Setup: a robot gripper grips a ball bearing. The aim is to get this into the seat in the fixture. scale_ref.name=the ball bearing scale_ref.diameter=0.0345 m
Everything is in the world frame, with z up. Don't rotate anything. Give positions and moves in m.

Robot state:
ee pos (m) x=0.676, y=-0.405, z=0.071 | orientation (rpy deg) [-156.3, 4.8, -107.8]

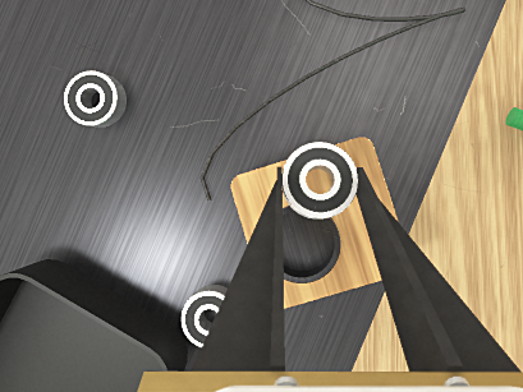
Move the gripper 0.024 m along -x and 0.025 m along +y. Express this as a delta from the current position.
x=-0.024, y=0.025, z=0.000
